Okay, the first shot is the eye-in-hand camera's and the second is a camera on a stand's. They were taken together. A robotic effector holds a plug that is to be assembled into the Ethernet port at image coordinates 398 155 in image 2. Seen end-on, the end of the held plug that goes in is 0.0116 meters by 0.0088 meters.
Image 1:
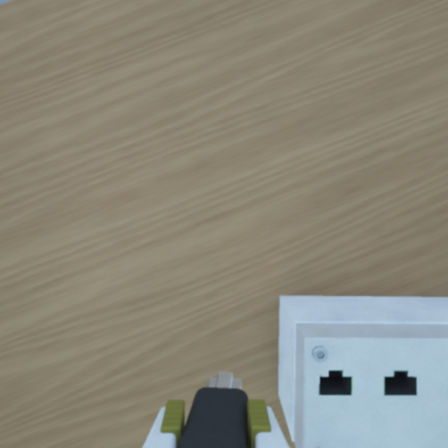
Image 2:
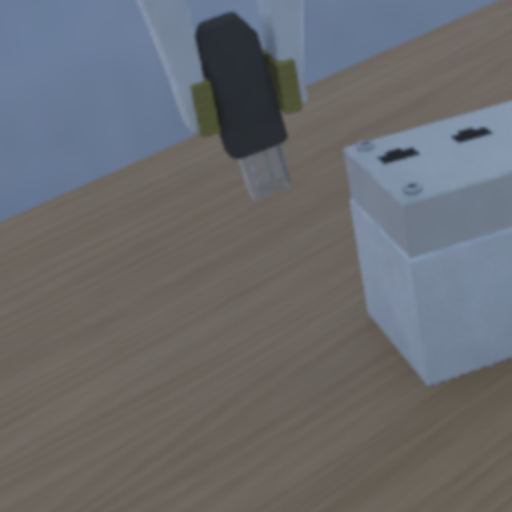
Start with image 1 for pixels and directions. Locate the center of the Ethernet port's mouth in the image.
x=335, y=385

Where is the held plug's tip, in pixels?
x=225, y=386

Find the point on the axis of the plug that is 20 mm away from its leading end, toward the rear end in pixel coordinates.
x=220, y=415

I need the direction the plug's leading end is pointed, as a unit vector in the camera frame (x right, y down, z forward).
[0.08, 0.00, 1.00]

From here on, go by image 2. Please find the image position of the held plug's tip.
x=270, y=190

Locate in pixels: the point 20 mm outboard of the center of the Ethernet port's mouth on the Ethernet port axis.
x=389, y=93

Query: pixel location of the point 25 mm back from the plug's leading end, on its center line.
x=246, y=112

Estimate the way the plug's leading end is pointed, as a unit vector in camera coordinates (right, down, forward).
[0.24, 0.89, 0.39]

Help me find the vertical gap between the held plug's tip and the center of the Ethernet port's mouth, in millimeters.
0.8

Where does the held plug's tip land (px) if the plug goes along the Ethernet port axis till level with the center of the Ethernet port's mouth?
x=271, y=192

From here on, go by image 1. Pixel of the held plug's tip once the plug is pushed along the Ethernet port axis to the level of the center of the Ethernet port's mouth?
x=225, y=385

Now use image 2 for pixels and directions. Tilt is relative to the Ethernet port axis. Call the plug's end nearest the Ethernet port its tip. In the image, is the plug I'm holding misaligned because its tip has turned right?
Yes

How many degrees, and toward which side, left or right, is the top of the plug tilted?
5.9 degrees, left

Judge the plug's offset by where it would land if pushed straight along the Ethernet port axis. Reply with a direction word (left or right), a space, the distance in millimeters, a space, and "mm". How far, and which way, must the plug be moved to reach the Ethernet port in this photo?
right 38.6 mm

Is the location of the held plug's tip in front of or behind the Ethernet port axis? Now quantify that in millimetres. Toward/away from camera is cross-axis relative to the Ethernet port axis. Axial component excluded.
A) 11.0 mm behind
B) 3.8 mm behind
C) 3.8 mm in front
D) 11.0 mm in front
D

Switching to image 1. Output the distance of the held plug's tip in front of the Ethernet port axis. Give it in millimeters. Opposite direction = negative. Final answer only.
12.6

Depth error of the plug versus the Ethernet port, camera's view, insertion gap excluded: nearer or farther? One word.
nearer
